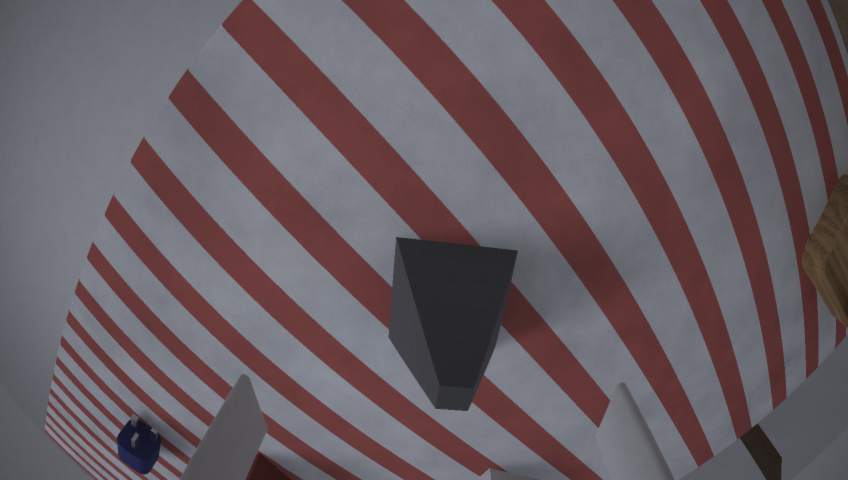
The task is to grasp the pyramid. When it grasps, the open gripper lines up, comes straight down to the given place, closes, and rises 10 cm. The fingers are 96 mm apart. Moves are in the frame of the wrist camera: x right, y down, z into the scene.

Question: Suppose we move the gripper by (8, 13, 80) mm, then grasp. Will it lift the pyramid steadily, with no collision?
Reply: Yes

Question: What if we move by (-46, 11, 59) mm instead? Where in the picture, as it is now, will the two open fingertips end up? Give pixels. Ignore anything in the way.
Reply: (224, 364) and (433, 383)

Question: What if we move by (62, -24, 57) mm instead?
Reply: (463, 296) and (670, 293)

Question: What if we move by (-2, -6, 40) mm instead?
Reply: (294, 346) and (553, 353)

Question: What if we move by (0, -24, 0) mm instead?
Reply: (251, 322) and (614, 329)
